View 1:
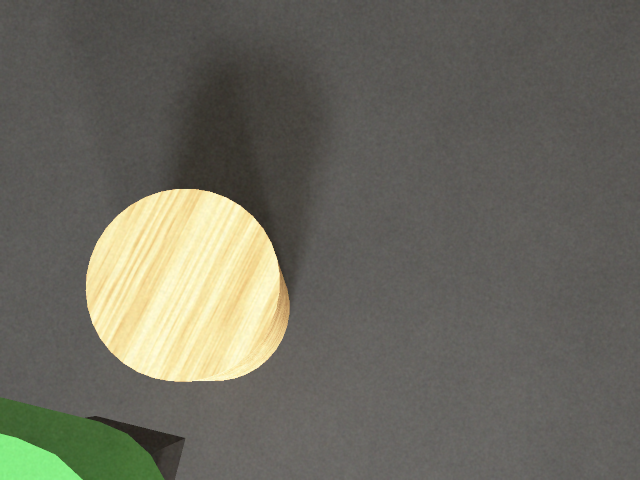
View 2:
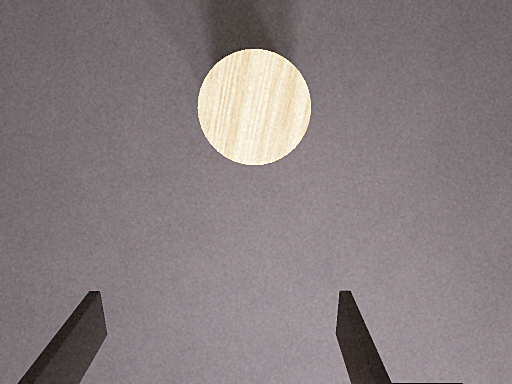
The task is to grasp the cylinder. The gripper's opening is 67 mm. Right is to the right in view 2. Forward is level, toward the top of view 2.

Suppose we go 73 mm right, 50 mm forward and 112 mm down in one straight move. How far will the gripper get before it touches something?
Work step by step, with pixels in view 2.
Path of the gripper's tip: (221, 311) to (369, 105)
Height above the table: 232 mm to 120 mm
Nothing is in the way.
Answer: All the way
